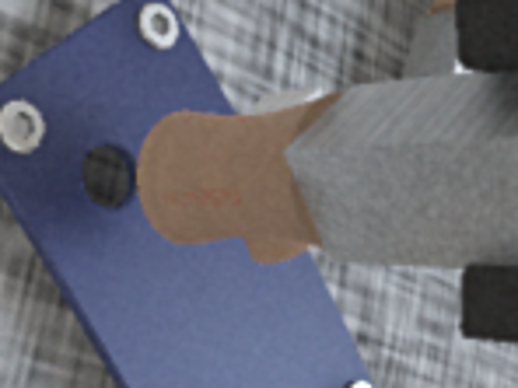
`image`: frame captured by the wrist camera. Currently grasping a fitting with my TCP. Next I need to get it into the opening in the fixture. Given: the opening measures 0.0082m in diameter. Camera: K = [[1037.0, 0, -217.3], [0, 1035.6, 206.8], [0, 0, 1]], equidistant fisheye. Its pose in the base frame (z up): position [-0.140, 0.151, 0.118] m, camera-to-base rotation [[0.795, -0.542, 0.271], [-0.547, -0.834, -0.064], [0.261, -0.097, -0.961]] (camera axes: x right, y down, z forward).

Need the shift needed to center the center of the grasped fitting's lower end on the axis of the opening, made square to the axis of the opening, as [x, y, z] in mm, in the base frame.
[-2.2, 2.4, 0.0]
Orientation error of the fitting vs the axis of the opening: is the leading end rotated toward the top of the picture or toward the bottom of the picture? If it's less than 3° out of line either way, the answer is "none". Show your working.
Leading end at [145, 179]
50 mm back along its center line: [482, 167]
If it were straight, that would be at [462, 110]
The difference has a component of 61.1 px toward the bottom of the picture
At about 11.63 px/mm, that's 61.1 / 11.63 = 5.3 mm
Its tail end leans asin(5.3 / 50) = 6° that way, so its leading end points toward the top of the picture
So: Up
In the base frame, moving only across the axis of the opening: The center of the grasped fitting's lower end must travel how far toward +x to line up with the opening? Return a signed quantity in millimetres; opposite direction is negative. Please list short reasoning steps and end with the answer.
Move toward the bottom of the picture ≈ -1.4 mm, along [-0.38, -0.93, 0.00]
Move away from the viewer ≈ -3.0 mm, along [0.93, -0.38, 0.00]
x: -1.4 × -0.38 + -3.0 × 0.93 = -2.3 mm
So: -2.3
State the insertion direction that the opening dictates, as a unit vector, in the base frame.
[0.00, 0.00, -1.00]
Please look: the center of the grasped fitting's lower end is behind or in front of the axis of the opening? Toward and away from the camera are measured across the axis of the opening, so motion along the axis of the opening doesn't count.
Behind
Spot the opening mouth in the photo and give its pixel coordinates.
[111, 175]
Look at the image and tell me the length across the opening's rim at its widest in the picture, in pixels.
65
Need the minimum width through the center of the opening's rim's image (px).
53
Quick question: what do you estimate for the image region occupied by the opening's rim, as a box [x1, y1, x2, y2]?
[83, 143, 137, 208]
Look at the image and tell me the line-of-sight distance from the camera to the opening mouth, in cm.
13.2 cm
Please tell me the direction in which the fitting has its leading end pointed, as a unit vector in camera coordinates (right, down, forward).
[-0.31, 0.00, 0.95]
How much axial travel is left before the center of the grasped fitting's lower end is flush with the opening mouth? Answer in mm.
2.9 mm
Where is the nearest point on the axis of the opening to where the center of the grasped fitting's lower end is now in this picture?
[124, 172]
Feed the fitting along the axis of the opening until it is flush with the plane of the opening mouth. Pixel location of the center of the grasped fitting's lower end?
[132, 182]
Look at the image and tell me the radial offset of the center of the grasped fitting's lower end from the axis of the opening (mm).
3.3
